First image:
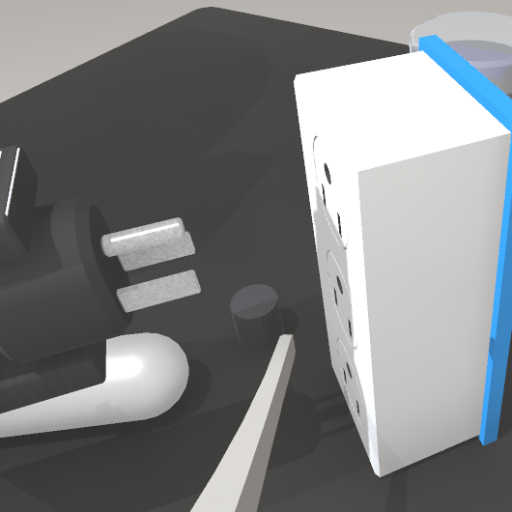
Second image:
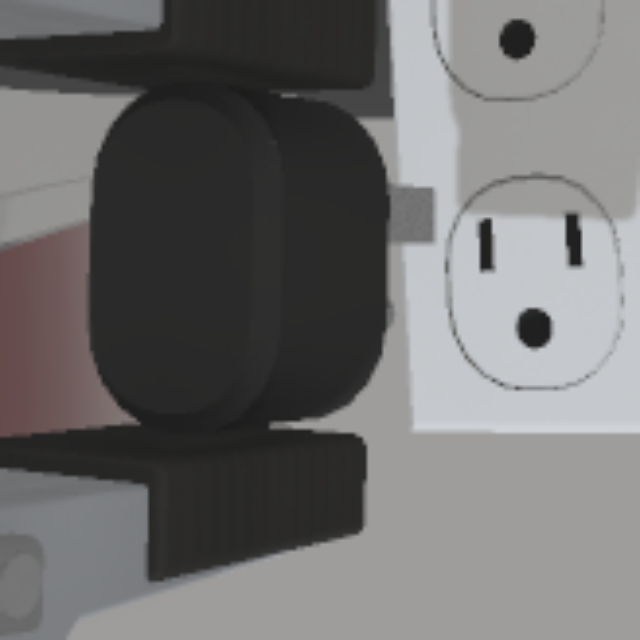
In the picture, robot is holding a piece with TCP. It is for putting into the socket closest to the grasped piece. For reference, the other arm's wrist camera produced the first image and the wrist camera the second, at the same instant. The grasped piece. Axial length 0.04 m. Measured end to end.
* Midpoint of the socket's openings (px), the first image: (329, 193)
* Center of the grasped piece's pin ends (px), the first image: (189, 245)
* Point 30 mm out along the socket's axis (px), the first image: (202, 226)
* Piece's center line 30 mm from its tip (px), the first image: (44, 282)
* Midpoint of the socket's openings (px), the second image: (531, 282)
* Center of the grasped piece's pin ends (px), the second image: (380, 261)
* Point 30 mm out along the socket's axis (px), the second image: (408, 289)
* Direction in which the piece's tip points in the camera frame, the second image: [0.53, 0.05, 0.85]
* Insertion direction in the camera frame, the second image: [0.58, 0.02, 0.82]
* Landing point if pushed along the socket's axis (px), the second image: (521, 257)
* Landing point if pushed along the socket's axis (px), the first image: (332, 207)
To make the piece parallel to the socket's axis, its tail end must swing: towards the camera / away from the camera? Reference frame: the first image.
Towards
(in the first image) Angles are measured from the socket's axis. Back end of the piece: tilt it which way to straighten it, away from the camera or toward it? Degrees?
Toward the camera, 3.4°
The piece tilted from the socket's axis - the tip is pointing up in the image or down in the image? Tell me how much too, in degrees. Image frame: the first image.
Down, 0.9°
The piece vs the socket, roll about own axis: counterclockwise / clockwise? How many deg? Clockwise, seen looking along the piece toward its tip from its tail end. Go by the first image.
Clockwise, 4.1°
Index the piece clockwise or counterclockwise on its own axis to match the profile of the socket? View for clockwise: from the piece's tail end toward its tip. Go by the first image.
Counterclockwise
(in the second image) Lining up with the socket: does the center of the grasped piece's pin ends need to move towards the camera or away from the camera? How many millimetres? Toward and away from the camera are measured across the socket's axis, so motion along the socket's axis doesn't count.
Towards, 1 mm
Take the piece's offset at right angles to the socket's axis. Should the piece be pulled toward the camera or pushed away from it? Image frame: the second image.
pulled
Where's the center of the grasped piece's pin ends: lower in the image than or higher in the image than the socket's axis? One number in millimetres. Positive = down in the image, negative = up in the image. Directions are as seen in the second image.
-3
